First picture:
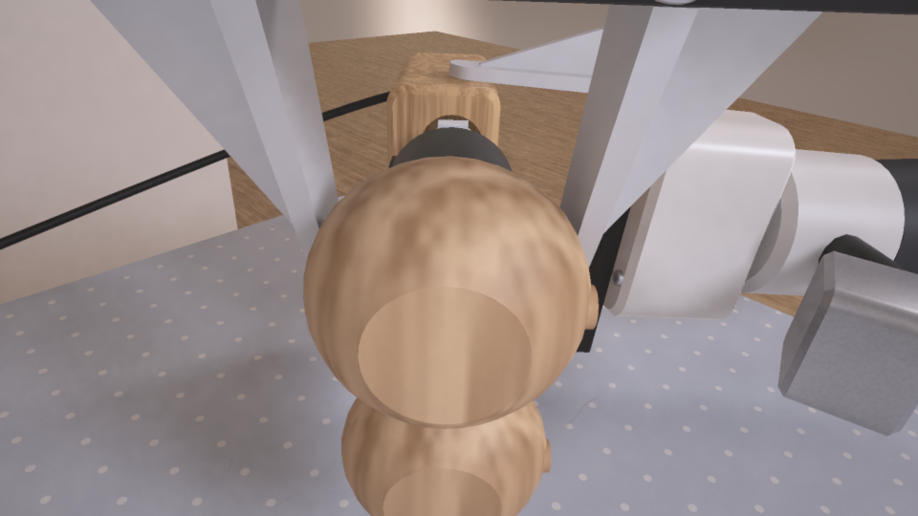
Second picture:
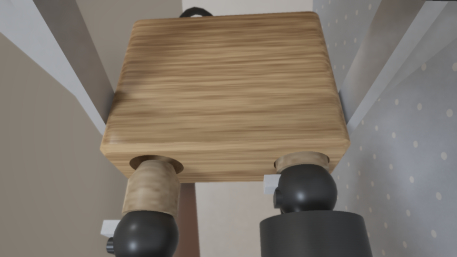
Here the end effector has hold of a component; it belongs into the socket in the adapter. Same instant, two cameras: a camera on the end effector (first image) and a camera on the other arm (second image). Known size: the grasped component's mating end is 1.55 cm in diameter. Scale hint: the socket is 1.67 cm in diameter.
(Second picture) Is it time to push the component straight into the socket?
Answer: Yes. It's lined up and straight, so push it straight in.
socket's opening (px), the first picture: (451, 146)
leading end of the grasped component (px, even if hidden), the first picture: (452, 147)
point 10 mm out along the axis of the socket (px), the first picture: (451, 158)
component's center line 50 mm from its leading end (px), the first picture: (449, 230)
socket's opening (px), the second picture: (157, 166)
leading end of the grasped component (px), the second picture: (157, 166)
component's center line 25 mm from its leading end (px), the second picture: (144, 253)
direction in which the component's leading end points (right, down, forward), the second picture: [0.00, -0.86, 0.51]
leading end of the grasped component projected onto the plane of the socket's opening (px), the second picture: (157, 166)
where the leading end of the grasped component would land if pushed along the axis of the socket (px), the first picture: (452, 147)
